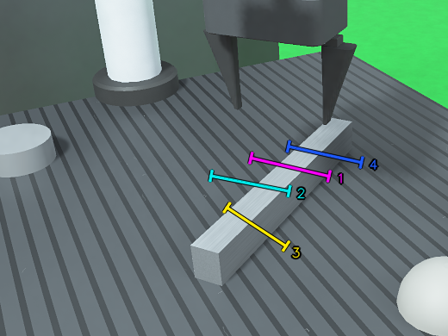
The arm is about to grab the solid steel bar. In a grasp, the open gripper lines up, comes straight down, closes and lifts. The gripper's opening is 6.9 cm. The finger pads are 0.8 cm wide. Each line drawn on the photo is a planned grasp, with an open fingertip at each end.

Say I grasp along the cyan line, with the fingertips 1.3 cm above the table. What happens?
A finger hits the solid steel bar on the way in.
